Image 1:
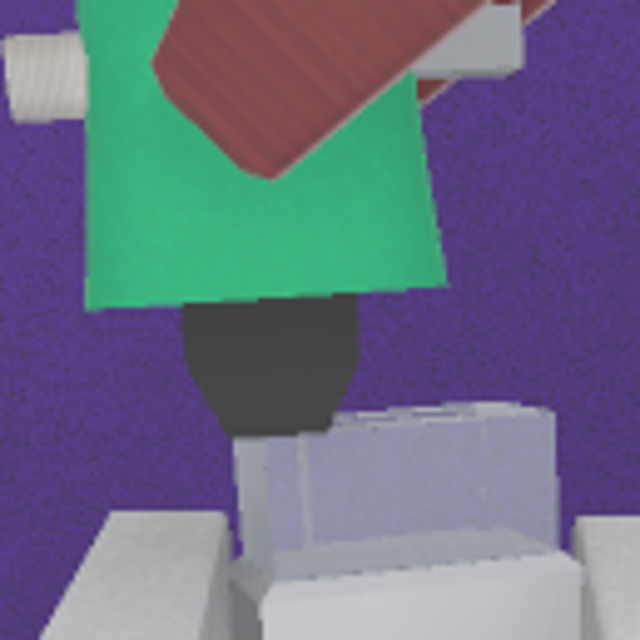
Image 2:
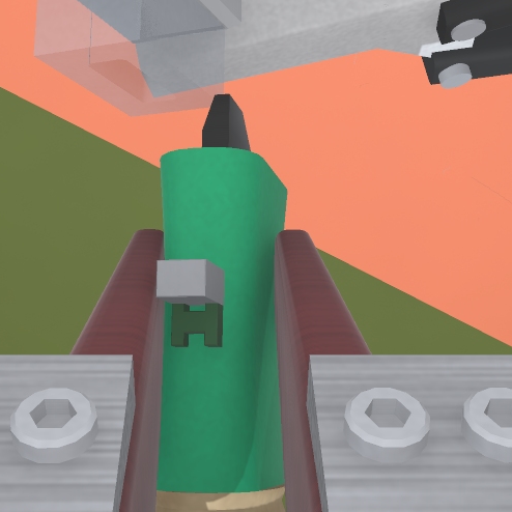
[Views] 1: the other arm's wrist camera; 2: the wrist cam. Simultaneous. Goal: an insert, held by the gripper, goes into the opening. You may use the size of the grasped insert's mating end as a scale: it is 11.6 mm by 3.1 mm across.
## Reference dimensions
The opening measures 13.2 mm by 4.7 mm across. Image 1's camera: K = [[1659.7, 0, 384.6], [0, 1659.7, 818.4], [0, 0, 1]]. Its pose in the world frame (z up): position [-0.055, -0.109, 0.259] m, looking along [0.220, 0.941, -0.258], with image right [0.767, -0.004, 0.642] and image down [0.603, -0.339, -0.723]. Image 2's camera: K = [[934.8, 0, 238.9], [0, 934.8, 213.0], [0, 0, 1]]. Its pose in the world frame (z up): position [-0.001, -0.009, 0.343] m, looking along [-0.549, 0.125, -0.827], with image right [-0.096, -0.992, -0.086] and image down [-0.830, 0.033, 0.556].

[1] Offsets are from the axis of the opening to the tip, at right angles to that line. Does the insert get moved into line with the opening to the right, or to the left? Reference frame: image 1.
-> right

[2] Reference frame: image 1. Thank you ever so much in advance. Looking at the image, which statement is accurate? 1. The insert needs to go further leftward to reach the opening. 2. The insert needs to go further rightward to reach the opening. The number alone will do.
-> 2

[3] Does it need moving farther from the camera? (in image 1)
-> Yes.

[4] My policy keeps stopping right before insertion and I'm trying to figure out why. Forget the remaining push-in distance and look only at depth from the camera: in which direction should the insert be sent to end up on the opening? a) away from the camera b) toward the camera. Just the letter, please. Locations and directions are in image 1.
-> a

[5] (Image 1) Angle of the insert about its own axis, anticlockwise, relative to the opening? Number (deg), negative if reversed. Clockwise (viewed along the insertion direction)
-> -9

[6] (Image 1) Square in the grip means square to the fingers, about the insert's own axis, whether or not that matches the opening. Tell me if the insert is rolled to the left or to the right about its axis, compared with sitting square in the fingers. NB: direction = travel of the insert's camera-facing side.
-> right
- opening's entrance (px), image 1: (388, 418)
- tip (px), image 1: (278, 435)
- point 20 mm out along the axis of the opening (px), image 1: (371, 122)
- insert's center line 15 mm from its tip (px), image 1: (259, 199)
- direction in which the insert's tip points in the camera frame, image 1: [0.06, 0.95, 0.32]
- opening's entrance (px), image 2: (134, 82)
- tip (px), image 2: (229, 103)
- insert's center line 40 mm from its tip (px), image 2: (222, 450)
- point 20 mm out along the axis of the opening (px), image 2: (127, 257)
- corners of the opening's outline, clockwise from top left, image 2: (85, 64), (124, 58), (179, 98), (144, 103)
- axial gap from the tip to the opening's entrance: 0.1 mm
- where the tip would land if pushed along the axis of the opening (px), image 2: (229, 102)
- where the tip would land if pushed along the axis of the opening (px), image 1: (278, 437)
